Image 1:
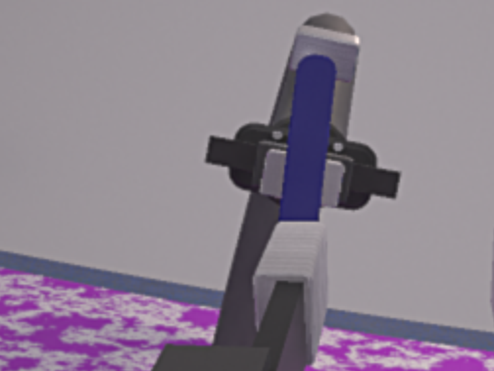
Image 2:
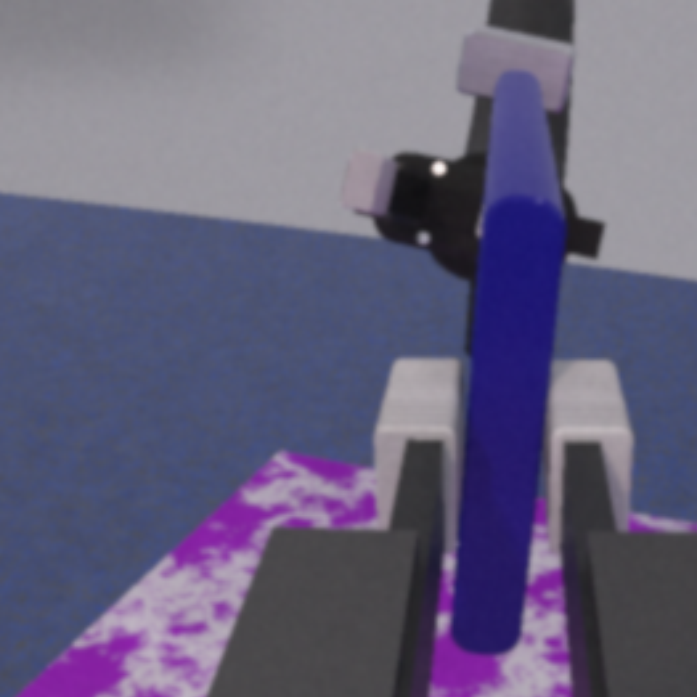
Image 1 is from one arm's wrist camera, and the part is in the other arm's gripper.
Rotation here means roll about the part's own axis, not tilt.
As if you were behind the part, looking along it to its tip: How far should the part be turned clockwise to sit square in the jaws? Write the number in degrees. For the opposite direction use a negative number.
-4.2
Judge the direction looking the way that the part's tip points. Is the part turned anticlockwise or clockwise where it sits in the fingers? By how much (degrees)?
4.2° clockwise
